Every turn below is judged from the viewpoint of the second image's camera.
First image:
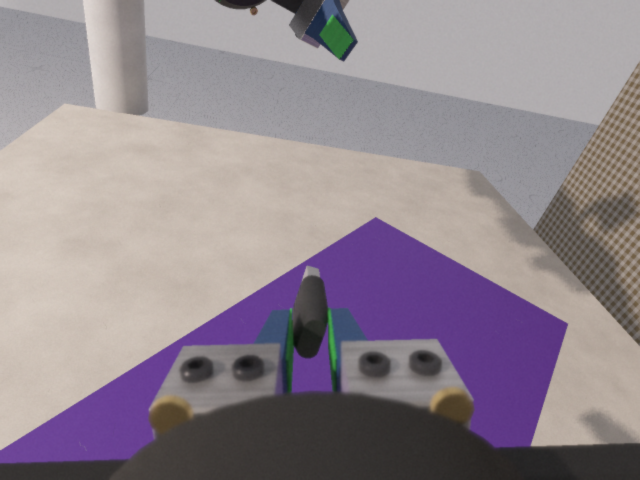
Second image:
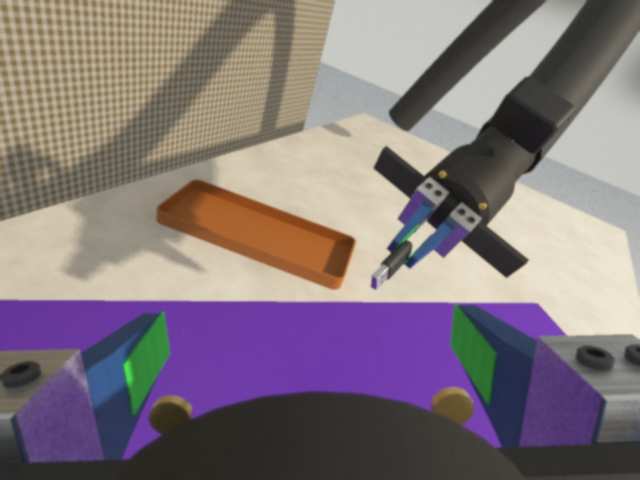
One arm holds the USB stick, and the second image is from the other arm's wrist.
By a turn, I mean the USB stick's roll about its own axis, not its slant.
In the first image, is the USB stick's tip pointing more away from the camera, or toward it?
Away

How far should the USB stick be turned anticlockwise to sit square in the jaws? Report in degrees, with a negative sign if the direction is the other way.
-19
